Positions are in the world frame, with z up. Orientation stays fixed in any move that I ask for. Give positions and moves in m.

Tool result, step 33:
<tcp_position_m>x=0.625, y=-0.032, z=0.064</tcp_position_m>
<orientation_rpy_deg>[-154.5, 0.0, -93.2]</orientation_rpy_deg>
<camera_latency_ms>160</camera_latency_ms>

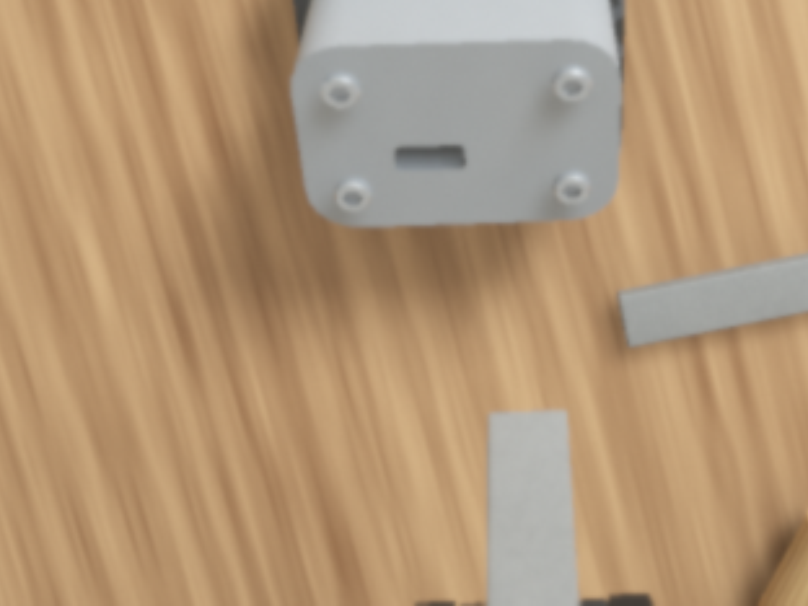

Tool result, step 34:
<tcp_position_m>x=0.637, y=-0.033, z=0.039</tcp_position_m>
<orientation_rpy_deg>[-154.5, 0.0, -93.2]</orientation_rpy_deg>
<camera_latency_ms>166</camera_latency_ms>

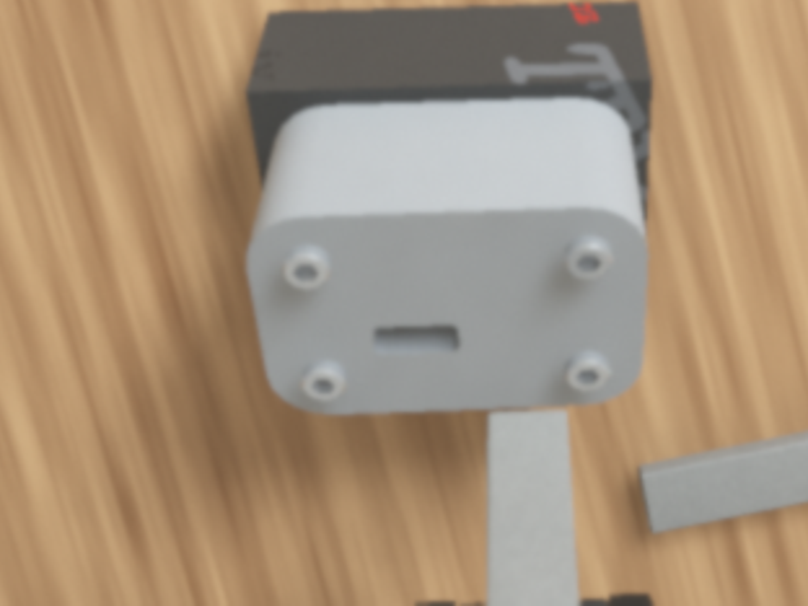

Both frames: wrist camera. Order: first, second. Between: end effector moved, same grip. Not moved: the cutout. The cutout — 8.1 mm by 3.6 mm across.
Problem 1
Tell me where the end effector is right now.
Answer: x=0.637, y=-0.033, z=0.039
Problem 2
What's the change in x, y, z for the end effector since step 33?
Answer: x=0.012, y=-0.001, z=-0.025
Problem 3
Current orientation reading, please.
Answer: [-154.5, 0.0, -93.2]
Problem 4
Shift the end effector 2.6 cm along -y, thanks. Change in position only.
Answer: x=0.000, y=-0.026, z=0.000
